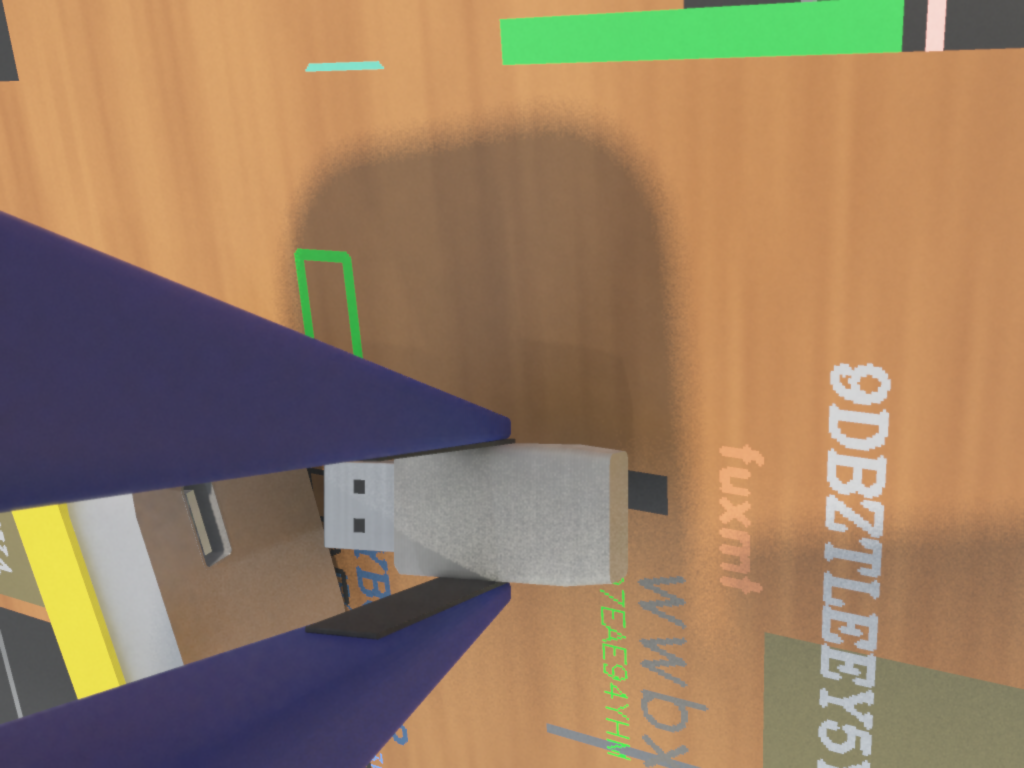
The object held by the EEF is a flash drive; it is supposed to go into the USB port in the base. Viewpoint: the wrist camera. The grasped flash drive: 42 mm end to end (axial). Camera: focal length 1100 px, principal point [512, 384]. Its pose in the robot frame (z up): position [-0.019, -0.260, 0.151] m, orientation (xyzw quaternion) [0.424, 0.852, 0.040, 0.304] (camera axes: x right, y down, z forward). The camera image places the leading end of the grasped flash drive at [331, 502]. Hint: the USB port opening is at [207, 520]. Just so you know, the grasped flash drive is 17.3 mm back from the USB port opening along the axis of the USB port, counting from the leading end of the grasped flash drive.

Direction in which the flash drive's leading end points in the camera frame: [-0.93, 0.00, 0.38]
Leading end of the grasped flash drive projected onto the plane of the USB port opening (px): [242, 501]
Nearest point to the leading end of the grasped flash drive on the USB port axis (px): [298, 522]
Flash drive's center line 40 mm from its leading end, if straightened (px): [584, 506]

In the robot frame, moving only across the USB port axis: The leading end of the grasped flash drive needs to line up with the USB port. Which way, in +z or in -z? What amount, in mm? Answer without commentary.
+z, 7 mm

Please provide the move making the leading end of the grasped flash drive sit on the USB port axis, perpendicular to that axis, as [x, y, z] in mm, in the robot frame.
[-0.2, -0.2, 7.2]

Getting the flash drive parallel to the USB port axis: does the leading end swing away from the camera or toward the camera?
Away

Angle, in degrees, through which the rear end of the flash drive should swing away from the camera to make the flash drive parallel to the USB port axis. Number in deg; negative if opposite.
-10

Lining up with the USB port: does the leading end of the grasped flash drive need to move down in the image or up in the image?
Down

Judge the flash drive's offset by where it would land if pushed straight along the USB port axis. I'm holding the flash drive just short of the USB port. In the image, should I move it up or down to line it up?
down

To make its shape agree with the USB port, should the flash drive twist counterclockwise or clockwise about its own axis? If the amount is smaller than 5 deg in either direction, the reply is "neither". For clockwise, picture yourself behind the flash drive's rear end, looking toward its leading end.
Counterclockwise

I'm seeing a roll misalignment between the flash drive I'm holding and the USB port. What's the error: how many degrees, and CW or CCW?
19° CW

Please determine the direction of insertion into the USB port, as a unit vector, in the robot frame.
[0.71, -0.71, 0.00]

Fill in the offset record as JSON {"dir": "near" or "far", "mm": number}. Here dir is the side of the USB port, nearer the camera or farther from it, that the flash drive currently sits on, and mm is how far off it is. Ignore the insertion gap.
{"dir": "far", "mm": 7}

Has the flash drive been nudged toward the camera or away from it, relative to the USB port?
Away from it

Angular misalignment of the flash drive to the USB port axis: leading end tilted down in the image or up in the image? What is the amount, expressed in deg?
Up, 1 deg
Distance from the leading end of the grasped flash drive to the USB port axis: 7 mm
